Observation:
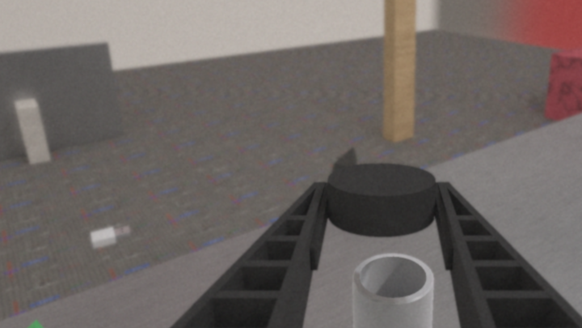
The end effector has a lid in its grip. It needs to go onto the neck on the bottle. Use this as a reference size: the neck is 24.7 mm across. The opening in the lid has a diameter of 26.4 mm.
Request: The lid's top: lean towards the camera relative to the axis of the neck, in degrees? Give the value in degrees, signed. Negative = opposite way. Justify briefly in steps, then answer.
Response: Lower end at [381, 215]
10 mm back along its center line: [381, 181]
If it were straight, that would be at [381, 183]
The difference has a component of 2.1 px further from the camera
At about 1.56 px/mm, that's 2.1 / 1.56 = 1.3 mm
Its top leans asin(1.3 / 10) = 7° that way, so its lower end points nearer to the camera
Final answer: -7
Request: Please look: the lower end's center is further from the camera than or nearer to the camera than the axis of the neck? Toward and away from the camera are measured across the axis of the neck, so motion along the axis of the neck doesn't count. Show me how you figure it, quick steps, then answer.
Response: Lower end at [381, 215], neck at [393, 275]
Gap along the axis ≈ 21.5 mm
Pushed straight on, it lands at [381, 279]
Its miss has a component of 3.4 px nearer to the camera
Scale that way ≈ 2.06 px/mm
Offset = 3.4 / 2.06 = 1.7 mm
Final answer: Nearer
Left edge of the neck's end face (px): [354, 275]
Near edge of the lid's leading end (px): [380, 237]
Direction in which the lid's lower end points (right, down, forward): [-0.01, 0.98, 0.19]
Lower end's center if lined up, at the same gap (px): [393, 212]
